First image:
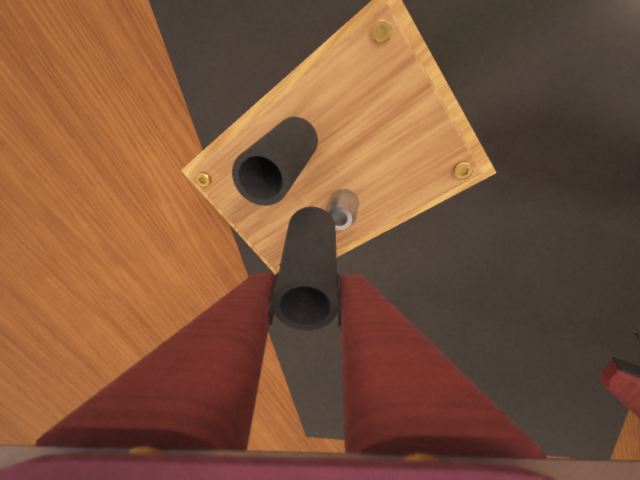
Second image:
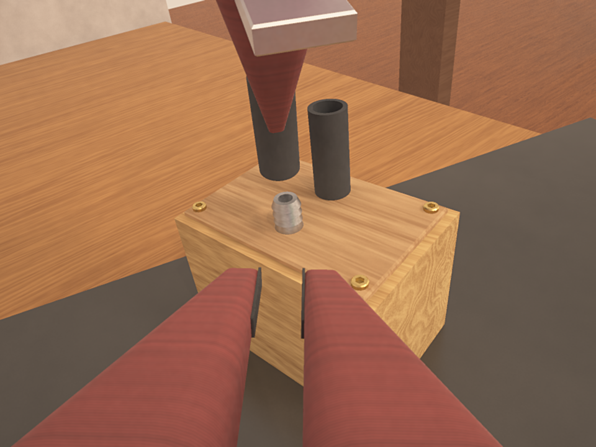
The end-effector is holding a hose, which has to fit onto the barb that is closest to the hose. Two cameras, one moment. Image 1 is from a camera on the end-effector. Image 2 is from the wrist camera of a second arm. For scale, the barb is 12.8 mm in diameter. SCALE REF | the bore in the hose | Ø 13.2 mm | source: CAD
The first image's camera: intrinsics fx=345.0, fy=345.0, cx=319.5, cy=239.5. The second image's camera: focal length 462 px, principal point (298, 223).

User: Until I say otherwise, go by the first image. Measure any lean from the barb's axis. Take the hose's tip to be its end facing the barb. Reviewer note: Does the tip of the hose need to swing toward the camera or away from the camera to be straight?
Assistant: The tip needs to swing 3° toward the camera.
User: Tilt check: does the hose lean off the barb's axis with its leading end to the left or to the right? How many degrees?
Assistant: 9 degrees left
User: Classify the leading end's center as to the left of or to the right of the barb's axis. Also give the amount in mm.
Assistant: 8 mm left
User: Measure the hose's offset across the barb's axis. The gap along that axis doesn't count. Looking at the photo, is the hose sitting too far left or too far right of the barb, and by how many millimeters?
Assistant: Too far left, 8 mm
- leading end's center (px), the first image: (312, 227)
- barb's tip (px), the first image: (339, 218)
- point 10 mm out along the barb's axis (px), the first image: (335, 231)
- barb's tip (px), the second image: (285, 198)
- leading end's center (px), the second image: (279, 168)
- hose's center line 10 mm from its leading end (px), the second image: (277, 149)
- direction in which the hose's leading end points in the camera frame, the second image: [0.05, 0.69, 0.72]
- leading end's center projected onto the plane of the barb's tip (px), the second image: (282, 187)
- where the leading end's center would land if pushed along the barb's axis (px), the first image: (317, 215)
